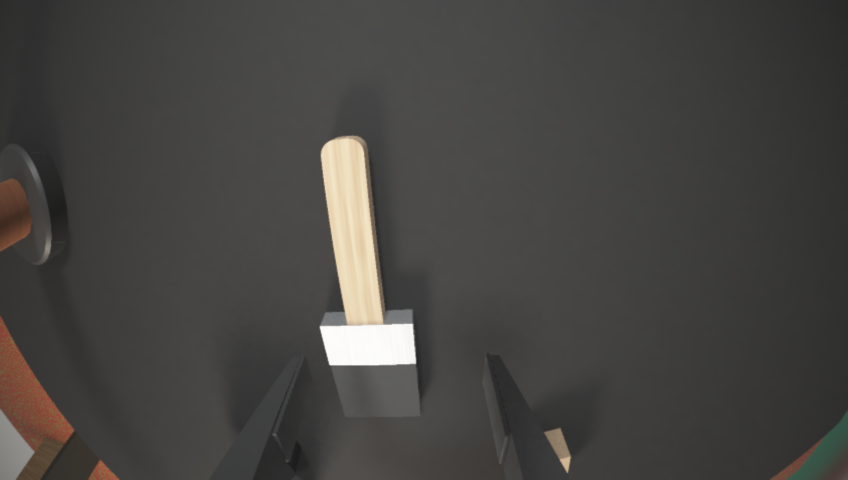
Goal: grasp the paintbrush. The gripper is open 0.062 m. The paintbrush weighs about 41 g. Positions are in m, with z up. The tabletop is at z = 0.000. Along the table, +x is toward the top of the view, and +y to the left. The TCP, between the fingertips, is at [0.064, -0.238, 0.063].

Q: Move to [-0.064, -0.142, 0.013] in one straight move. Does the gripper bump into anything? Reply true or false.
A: false

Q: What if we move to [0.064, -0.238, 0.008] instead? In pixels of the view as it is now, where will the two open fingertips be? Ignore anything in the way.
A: [337, 292] and [465, 289]

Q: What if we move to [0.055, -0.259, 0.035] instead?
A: [376, 344] and [519, 338]

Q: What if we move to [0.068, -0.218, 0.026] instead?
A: [286, 306] and [425, 305]

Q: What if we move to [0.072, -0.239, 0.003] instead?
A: [339, 273] and [467, 270]

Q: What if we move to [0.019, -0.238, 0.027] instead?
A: [342, 386] and [465, 385]

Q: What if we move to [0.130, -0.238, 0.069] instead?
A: [270, 193] and [506, 185]
